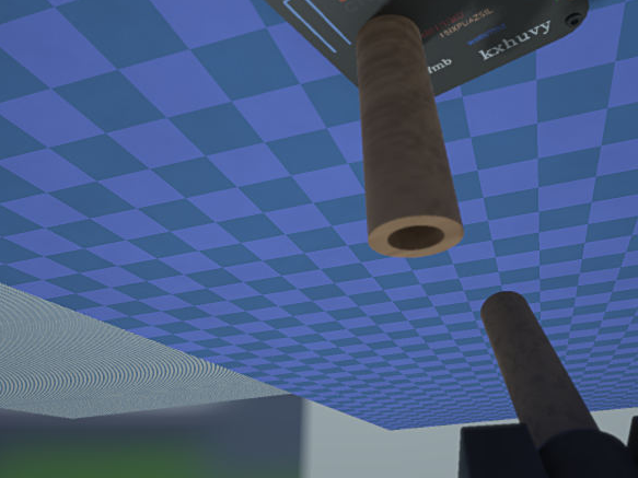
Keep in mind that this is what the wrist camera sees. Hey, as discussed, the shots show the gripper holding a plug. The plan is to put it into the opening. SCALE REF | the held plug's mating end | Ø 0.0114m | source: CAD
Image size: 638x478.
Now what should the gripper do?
Tilt the plug's back end 7° left and 29° away from the camera, pivoting on its leading end. Move the plug 15 mm left and 22 mm towards the camera. Then guide it straight in.
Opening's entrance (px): (415, 238)
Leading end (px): (504, 310)
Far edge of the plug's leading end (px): (509, 329)
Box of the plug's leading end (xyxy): [480, 290, 527, 330]
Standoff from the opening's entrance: 9 mm
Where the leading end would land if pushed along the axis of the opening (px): (493, 268)
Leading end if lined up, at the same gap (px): (422, 285)
